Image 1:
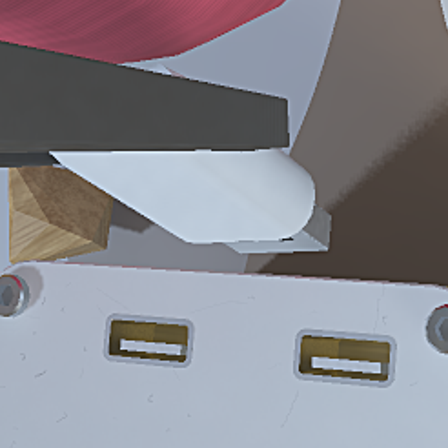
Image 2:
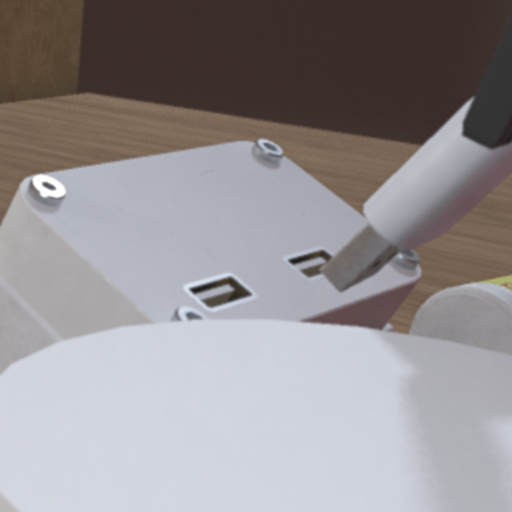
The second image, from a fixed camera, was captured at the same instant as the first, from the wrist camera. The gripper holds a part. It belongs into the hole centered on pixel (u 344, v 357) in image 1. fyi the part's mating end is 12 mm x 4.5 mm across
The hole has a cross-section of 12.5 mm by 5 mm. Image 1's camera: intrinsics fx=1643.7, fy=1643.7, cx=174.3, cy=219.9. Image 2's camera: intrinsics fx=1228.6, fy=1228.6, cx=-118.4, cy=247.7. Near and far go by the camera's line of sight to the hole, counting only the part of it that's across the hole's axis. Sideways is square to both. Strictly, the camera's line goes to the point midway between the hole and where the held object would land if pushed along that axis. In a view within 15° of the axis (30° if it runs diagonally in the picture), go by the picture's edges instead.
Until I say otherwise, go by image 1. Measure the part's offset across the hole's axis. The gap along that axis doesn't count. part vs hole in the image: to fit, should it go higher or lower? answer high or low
low
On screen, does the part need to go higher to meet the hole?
No
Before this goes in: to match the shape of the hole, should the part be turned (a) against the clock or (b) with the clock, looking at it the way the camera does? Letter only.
b
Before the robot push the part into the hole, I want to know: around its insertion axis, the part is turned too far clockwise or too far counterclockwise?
Too far counterclockwise
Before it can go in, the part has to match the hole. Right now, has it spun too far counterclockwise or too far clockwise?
counterclockwise
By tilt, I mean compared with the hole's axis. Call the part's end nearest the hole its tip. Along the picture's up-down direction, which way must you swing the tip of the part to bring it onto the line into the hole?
Upward
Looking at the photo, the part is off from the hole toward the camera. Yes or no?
No
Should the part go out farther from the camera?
No
